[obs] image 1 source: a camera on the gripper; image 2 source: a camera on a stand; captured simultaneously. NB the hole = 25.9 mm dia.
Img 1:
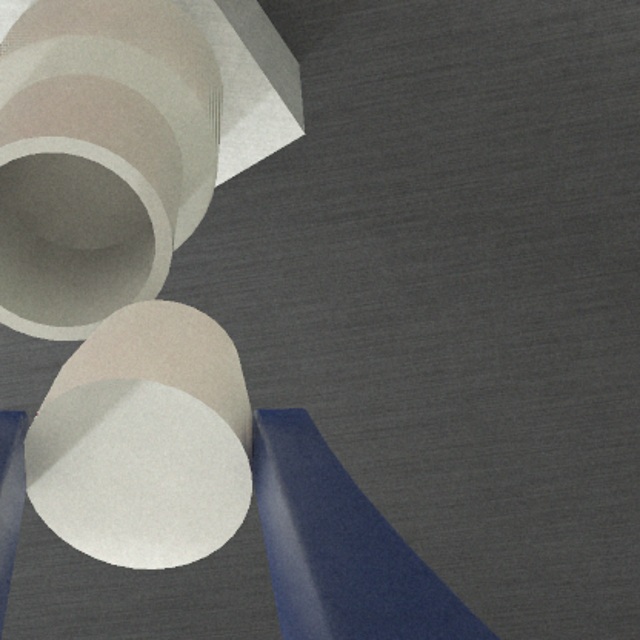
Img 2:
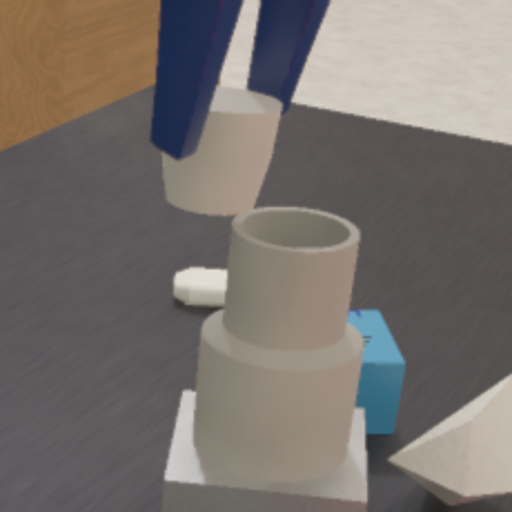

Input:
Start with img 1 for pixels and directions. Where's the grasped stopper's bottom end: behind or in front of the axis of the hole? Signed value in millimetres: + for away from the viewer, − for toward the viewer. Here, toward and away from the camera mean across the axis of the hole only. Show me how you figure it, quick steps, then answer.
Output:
Img 1: leading end at [163, 368], hole at [58, 242]
Img 2: leading end at [209, 201], hole at [295, 228]
Let g be the gap along the axis, d the offset away from img 1's camera, and s the offset to the right in img 1
s ≈ 17.2 mm
In img 1 it looks 11.5 mm out along the axis: 0.47 g + 0.88 d - 0.1 s = 11.5
In img 2 it looks 4.2 mm out along the axis: 0.94 g + 0.24 d - 0.23 s = 4.2
Solving: g = 5.6 mm, d = 12.0 mm
Final answer: 12.0
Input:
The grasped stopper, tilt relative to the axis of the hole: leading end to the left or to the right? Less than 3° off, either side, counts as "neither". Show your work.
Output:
Leading end at [163, 368]
20 mm back along its center line: [140, 458]
If it were straight, that would be at [151, 458]
The difference has a component of 11.0 px to the left
At about 8.47 px/mm, that's 11.0 / 8.47 = 1.3 mm
Its rear end leans asin(1.3 / 20) = 4° that way, so its leading end points to the right
Final answer: Right
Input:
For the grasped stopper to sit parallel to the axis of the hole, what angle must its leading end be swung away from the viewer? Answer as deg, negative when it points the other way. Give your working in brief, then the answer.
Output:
If it were straight, the grasped stopper would be seen about 33° from end-on
It's seen about 33° from end-on
Its rear end leans 33 - 33 = 0°
Final answer: 0
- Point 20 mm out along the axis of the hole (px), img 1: [32, 318]
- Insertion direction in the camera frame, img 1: [0.09, -0.43, 0.90]
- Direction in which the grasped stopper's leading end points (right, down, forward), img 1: [0.15, -0.43, 0.89]
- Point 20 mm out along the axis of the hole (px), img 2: [306, 144]
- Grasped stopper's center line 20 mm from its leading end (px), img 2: [220, 115]
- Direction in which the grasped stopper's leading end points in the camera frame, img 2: [-0.09, 0.86, 0.50]
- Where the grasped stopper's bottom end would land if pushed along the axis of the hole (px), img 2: [207, 225]
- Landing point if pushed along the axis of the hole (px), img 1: [166, 345]
